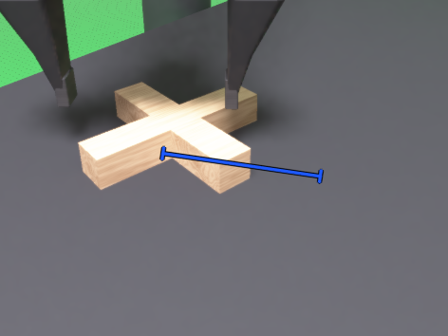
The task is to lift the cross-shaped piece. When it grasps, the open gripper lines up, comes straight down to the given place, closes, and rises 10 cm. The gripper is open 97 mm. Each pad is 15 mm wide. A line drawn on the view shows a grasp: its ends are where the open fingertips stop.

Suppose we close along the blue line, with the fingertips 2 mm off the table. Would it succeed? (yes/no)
no
